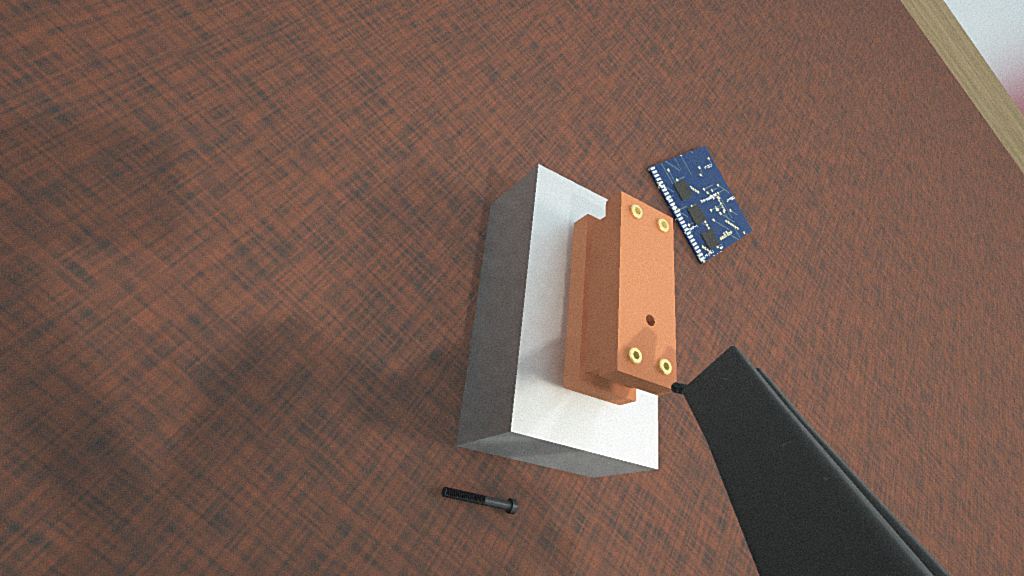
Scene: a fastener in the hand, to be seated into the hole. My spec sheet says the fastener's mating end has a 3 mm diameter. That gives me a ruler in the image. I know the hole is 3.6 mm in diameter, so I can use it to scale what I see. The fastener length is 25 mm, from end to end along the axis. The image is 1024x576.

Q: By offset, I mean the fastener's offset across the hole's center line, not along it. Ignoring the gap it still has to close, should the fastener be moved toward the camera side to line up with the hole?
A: No

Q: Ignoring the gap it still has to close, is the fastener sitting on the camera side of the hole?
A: Yes

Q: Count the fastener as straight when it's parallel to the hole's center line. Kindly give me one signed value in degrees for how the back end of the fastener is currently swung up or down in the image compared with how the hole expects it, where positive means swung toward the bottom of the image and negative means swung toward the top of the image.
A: +15°

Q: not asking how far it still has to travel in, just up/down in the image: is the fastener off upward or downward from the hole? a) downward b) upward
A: a

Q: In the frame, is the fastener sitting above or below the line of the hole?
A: Below
